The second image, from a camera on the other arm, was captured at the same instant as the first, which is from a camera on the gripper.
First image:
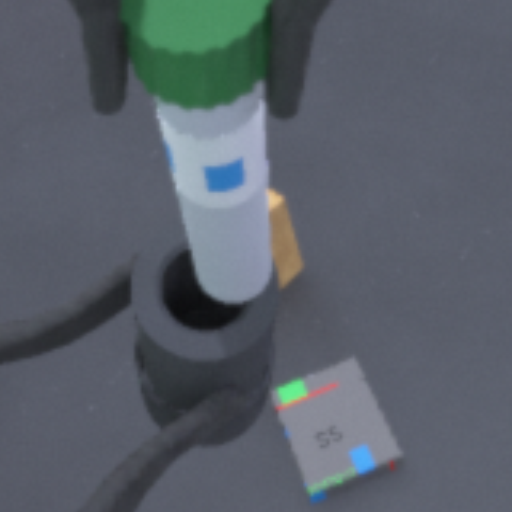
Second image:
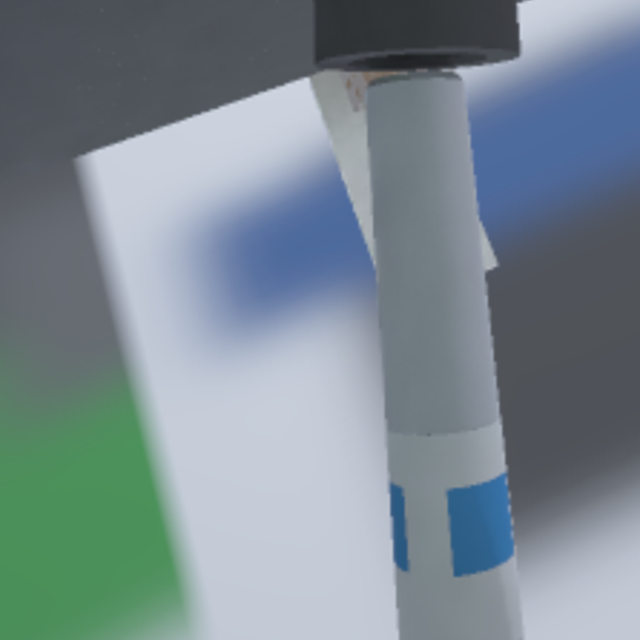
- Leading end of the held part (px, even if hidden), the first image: [234, 267]
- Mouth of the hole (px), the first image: [205, 285]
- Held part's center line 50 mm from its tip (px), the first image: [212, 120]
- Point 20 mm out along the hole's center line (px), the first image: [205, 237]
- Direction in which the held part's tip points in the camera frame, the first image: [0.08, 0.56, 0.82]
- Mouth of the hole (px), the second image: [417, 61]
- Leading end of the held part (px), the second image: [413, 79]
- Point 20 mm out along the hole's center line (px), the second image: [426, 235]
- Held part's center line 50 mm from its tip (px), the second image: [454, 552]
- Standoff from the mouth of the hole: 1.7 mm
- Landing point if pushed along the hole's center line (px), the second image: [413, 65]
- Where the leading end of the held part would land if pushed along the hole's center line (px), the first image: [233, 271]
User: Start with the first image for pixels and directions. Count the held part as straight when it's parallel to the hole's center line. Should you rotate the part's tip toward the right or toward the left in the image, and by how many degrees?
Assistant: Toward the left, 5°
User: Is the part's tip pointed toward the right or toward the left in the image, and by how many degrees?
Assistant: Toward the right, 5°
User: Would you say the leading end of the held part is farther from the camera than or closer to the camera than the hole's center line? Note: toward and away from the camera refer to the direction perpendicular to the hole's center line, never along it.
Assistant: Farther
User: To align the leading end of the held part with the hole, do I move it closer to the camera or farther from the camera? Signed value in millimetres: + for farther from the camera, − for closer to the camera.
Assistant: -2.6
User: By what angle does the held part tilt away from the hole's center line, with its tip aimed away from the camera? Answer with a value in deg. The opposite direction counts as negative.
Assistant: 0
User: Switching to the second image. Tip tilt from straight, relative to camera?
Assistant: 4° away from the camera.
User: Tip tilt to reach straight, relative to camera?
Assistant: 4° toward the camera.
